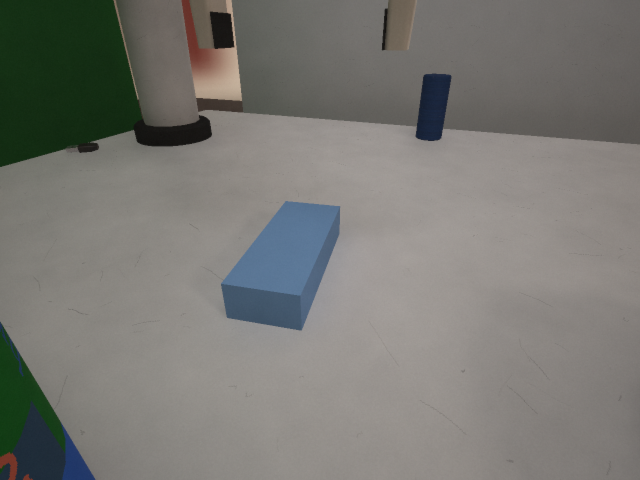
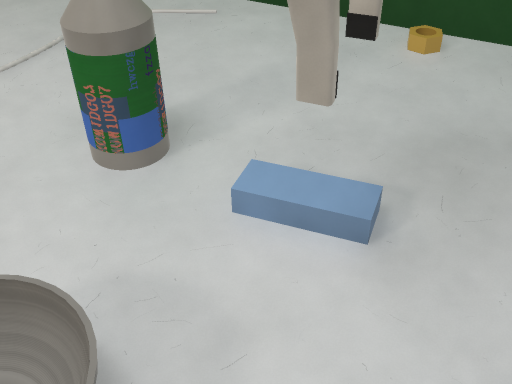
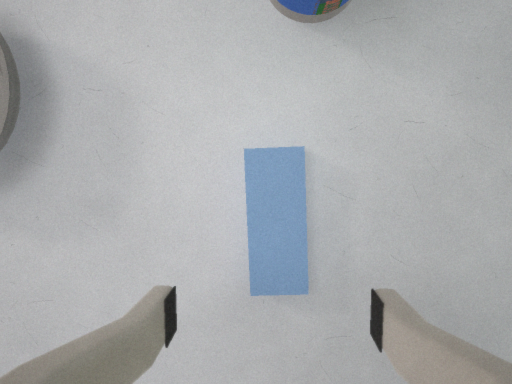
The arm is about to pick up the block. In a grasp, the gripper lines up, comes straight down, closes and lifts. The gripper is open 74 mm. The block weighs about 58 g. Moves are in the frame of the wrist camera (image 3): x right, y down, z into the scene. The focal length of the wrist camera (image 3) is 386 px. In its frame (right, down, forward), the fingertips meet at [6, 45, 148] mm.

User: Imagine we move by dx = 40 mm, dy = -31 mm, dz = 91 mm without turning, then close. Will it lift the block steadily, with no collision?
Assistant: No
